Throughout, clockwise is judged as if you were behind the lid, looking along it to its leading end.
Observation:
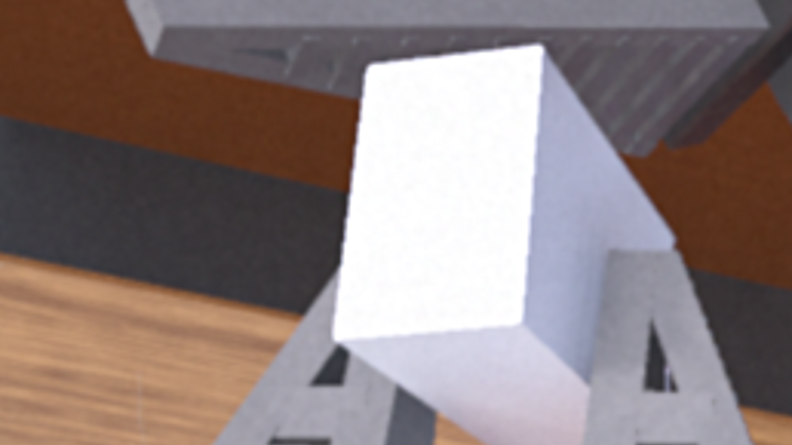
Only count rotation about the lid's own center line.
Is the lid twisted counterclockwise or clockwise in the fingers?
counterclockwise
